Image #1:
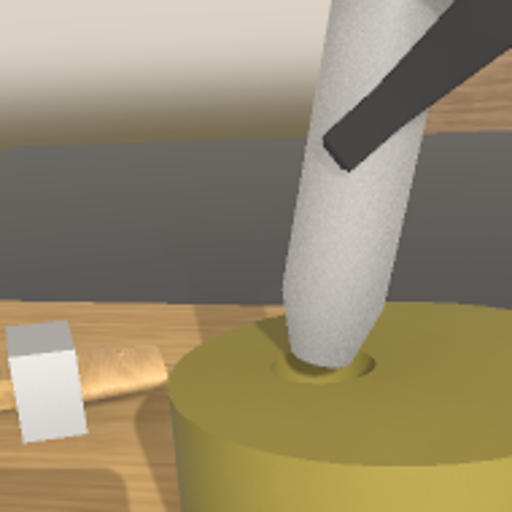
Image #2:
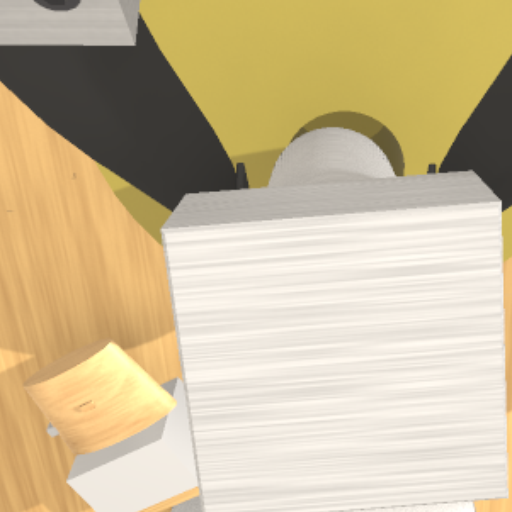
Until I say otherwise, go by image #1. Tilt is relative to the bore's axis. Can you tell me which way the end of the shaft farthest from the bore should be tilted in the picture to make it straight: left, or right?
Left
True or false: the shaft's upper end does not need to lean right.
true
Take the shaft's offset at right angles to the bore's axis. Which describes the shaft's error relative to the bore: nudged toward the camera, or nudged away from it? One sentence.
It's nudged away from the camera.
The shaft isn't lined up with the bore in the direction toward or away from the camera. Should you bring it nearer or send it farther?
Nearer
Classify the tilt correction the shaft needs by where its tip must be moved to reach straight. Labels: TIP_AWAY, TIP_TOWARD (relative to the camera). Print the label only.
TIP_TOWARD
